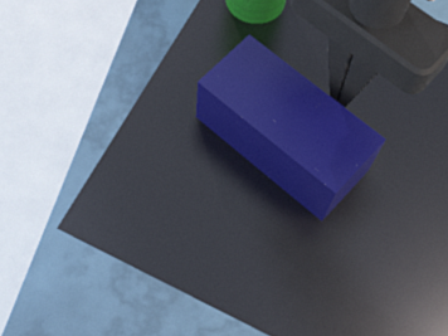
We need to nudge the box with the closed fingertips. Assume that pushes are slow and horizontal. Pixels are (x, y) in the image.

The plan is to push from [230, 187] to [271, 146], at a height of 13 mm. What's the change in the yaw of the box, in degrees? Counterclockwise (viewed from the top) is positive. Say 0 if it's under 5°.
0
